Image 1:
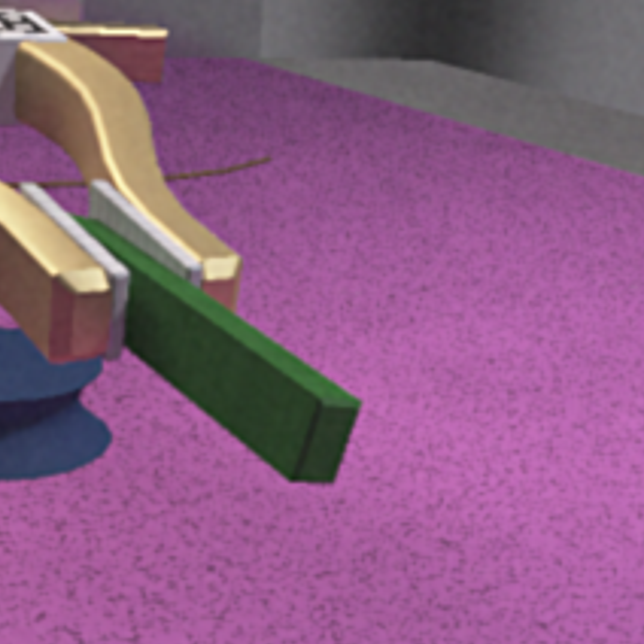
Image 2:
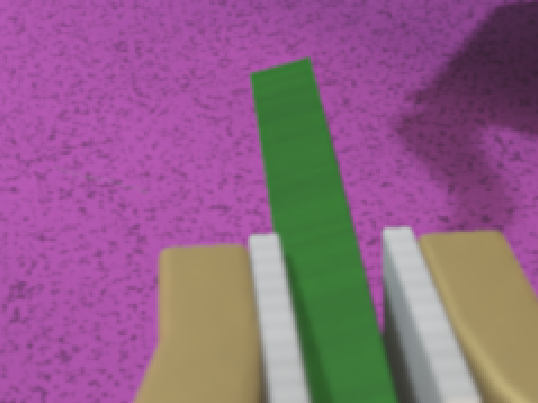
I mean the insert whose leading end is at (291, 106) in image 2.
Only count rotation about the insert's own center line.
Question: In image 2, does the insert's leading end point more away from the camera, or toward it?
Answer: away
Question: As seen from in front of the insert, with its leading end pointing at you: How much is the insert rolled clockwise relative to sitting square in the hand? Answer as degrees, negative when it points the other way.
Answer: +14
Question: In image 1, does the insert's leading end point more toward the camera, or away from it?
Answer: toward
